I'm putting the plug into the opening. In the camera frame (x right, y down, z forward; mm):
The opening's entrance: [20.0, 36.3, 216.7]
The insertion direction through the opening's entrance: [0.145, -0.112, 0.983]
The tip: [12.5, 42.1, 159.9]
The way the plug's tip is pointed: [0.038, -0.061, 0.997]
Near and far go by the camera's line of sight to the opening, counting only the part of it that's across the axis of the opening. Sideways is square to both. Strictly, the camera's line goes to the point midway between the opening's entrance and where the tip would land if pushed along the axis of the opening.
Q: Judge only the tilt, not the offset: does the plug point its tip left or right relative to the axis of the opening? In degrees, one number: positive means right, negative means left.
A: -5.6

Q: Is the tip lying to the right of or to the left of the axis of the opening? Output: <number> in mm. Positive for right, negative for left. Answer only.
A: 0.7

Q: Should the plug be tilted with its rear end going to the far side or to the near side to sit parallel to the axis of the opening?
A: Far side

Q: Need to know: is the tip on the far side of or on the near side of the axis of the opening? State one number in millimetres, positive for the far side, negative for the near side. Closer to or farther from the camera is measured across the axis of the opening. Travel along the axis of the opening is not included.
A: -0.8
